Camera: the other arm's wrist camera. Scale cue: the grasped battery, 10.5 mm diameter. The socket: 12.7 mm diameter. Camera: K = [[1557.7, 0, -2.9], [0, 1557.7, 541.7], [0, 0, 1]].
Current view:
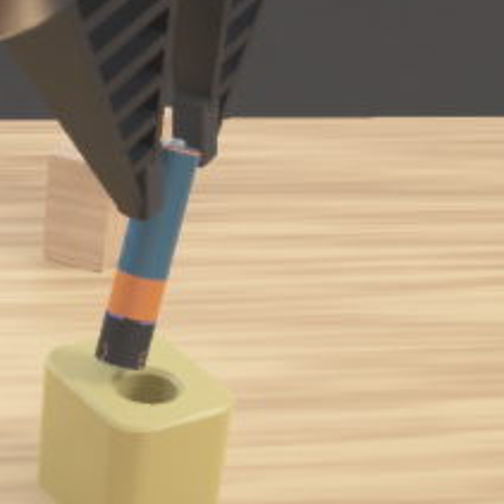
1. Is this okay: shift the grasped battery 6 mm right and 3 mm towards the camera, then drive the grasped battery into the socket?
No. Swing the grasped battery's back end 8° left and 17° towards the camera, pivoting on its leading end. Then make that move, and push it straight in.
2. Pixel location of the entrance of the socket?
(147, 385)
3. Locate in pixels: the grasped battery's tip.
(119, 362)
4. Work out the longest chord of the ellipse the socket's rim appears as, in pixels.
63 px
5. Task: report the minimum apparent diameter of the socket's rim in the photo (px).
32 px
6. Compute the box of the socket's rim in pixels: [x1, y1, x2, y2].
[116, 369, 178, 401]
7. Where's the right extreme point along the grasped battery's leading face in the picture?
(143, 368)
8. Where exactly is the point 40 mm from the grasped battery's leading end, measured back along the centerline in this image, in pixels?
(169, 166)
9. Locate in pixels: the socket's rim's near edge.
(145, 401)
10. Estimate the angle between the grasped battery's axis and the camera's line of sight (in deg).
77°
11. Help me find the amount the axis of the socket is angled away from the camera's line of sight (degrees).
60°
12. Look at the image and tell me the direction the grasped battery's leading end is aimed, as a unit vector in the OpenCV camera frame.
[-0.22, 0.91, 0.35]
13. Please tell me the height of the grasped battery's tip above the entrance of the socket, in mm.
3 mm
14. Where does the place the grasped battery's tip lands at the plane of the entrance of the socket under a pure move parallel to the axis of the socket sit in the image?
(118, 373)
